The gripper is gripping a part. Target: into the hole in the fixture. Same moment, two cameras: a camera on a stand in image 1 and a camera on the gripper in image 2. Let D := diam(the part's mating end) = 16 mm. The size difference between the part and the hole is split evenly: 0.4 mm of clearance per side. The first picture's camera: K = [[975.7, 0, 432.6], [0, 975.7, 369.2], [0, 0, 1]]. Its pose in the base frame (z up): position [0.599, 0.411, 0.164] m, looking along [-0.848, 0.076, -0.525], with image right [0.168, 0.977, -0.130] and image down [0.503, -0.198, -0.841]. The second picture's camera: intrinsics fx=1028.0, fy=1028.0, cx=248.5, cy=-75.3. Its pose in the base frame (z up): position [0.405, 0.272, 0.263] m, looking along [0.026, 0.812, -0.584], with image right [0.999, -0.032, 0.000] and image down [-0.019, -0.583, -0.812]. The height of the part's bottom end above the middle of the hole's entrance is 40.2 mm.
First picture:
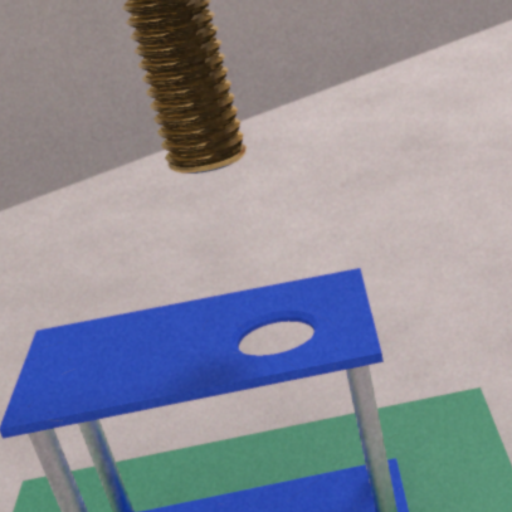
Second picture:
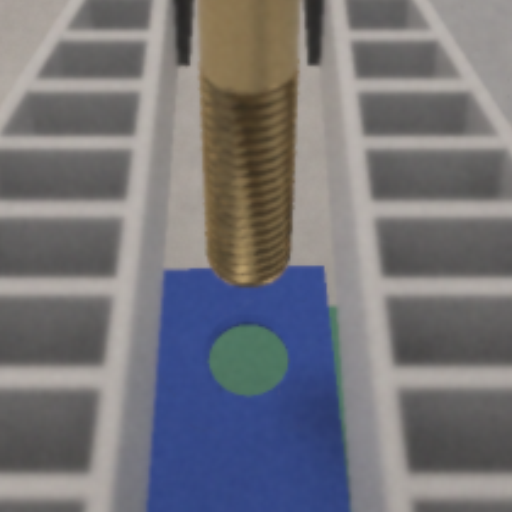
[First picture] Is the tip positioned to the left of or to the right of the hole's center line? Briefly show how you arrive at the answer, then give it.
Tip at (207, 159), hole at (274, 332)
Gap along the axis ≈ 40.2 mm
Pushed straight in, it lands at (254, 335)
Its miss has a component of 20.7 px to the left
Scale that way ≈ 4.65 px/mm
Offset = 20.7 / 4.65 = 4.5 mm
Answer: left
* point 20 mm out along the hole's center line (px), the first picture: (253, 248)
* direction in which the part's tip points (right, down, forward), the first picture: [0.13, 0.84, 0.52]
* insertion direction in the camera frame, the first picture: [0.13, 0.84, 0.52]
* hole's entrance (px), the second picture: (248, 354)
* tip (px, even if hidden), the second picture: (248, 253)
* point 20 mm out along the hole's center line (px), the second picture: (248, 297)
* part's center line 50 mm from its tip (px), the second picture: (248, 52)
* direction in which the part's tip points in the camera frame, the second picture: [0.00, 0.81, 0.58]
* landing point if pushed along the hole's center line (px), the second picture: (248, 374)

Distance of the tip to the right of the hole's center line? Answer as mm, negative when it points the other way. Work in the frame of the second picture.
0.1
